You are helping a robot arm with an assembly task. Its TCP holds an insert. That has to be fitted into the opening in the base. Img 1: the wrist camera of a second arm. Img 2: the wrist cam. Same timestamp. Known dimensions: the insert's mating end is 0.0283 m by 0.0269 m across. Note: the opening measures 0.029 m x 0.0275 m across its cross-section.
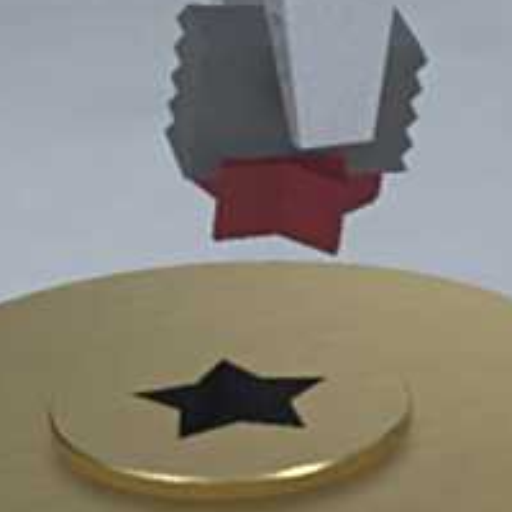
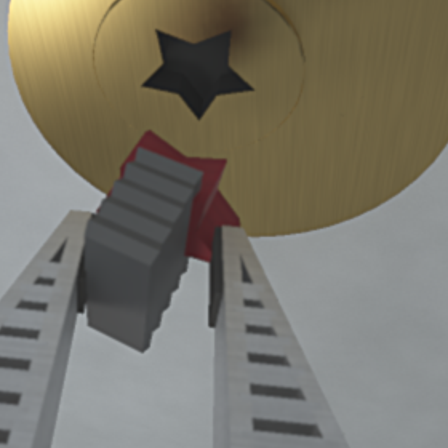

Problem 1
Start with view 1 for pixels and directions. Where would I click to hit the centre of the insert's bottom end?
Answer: (279, 206)

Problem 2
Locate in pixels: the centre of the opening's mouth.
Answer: (233, 398)

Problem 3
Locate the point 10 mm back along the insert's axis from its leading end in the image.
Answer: (288, 147)

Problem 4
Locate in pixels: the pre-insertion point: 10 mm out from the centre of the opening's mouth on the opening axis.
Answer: (231, 335)

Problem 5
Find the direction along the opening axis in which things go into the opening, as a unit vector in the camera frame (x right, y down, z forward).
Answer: [-0.04, 0.95, 0.32]

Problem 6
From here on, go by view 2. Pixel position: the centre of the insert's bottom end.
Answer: (183, 181)

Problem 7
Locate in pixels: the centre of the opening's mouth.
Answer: (195, 72)

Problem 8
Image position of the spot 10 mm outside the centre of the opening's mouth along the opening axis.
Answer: (189, 97)

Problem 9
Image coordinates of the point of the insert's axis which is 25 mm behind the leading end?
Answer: (127, 277)

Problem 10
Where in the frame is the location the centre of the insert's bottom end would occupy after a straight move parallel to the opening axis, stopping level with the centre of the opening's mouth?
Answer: (200, 99)

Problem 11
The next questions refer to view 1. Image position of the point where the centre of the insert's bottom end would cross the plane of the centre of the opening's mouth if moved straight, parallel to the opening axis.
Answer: (283, 385)

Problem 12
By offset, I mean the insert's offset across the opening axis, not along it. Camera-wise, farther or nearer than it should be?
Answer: Farther

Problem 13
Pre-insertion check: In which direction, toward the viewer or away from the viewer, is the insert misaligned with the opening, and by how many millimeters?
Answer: Away from the viewer, 3.9 mm

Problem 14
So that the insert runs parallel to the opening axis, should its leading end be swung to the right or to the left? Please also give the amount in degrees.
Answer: right, 7°

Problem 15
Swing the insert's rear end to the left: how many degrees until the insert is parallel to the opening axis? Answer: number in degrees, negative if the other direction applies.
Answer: 7

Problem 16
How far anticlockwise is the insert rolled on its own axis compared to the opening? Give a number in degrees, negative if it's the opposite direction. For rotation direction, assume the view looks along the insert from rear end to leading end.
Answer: -10

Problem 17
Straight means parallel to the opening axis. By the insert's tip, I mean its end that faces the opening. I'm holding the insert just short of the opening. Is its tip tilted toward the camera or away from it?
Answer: Away from the camera.

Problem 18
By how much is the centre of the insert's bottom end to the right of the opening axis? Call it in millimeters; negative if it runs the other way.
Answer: 7.2

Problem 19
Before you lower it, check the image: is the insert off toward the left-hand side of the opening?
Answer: No

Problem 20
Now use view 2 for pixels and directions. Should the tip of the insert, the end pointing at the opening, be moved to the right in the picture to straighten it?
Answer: No

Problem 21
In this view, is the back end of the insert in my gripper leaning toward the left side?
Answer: Yes
